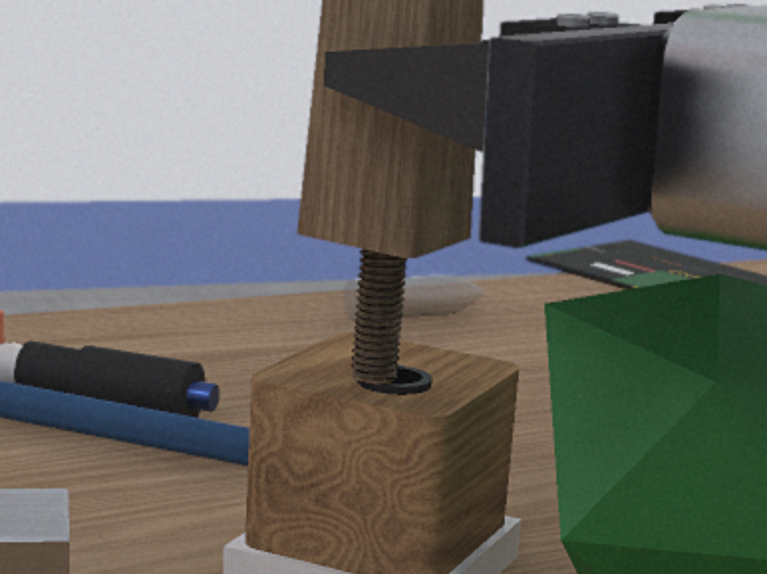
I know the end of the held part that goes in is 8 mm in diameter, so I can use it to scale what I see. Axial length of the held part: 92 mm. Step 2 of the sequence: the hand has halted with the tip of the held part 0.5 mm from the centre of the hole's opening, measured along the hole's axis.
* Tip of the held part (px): (373, 376)
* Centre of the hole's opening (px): (395, 375)
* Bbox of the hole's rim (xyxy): [367, 367, 422, 383]
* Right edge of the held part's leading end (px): (396, 378)
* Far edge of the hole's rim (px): (395, 367)
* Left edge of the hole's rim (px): (367, 373)
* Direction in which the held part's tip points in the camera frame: [-0.10, 0.93, 0.34]
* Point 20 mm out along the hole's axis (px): (403, 259)

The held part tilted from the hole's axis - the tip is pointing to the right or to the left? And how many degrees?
0.8 deg left

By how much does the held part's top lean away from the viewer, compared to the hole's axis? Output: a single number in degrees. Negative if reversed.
-0.9

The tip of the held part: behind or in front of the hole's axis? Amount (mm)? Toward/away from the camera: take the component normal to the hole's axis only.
3 mm in front

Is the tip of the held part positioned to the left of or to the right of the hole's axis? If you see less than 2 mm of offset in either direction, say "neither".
Left
